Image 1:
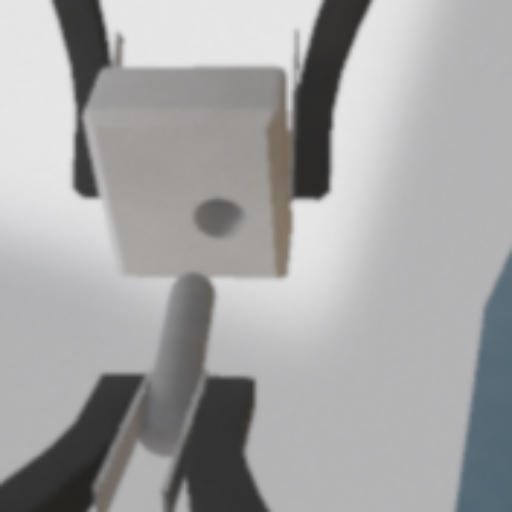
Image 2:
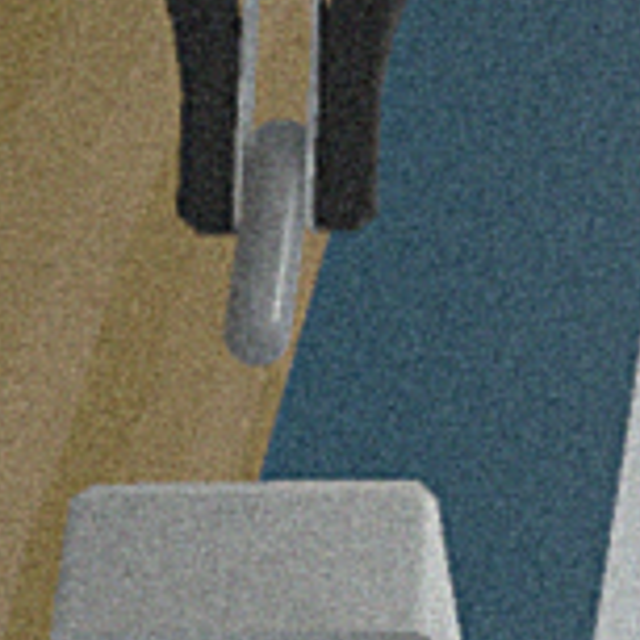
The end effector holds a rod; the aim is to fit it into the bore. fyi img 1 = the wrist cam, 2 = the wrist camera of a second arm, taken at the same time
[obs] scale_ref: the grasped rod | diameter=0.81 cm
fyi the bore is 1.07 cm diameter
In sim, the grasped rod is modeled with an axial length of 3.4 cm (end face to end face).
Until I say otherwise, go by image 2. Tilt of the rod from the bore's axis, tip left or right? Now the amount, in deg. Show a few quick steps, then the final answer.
Tip at (252, 360)
30 mm back along its center line: (280, 164)
If it were straight, that would be at (279, 162)
The difference has a component of 1.8 px right
At about 7.85 px/mm, that's 1.8 / 7.85 = 0.2 mm
Its back end leans asin(0.2 / 30) = 0° that way
=> 0°

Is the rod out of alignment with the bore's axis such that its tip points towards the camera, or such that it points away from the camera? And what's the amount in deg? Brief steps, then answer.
Tip at (252, 360)
30 mm back along its center line: (280, 164)
If it were straight, that would be at (279, 162)
The difference has a component of 1.8 px away from the camera
At about 5.01 px/mm, that's 1.8 / 5.01 = 0.4 mm
Its back end leans asin(0.4 / 30) = 1° that way, so its tip points towards the camera
=> towards, 1°

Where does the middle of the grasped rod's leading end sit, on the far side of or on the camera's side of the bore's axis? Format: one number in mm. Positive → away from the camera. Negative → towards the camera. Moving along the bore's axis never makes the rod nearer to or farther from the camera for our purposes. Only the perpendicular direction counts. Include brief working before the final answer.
Image 2: tip at (252, 360), bore at (240, 575)
Image 1: tip at (196, 278), bore at (220, 219)
Let g be the gap along the axis, d the offset away from image 2's camera, and s the offset to the right in image 2
s ≈ -1.3 mm
In image 2 it looks 24.8 mm out along the axis: 0.92 g - 0.39 d = 24.8
In image 1 it looks 10.9 mm out along the axis: 0.68 g + 0.66 d + 0.34 s = 10.9
Solving: g = 23.8 mm, d = -7.4 mm
=> -7.4

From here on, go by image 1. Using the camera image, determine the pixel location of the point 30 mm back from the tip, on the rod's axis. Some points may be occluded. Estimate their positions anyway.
(169, 420)

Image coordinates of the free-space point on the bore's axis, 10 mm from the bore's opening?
(213, 254)

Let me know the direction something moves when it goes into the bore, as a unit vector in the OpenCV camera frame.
[0.01, -0.77, 0.64]

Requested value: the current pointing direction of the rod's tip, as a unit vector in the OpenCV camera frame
[0.01, -0.78, 0.63]

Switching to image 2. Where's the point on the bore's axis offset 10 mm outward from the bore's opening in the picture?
(248, 496)

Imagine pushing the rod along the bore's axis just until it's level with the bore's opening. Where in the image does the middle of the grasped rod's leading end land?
(231, 547)

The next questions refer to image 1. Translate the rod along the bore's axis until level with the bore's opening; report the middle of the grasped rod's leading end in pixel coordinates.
(213, 190)

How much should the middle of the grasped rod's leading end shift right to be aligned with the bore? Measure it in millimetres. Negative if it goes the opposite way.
2.3

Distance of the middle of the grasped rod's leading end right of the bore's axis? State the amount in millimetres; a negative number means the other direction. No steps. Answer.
-2.3
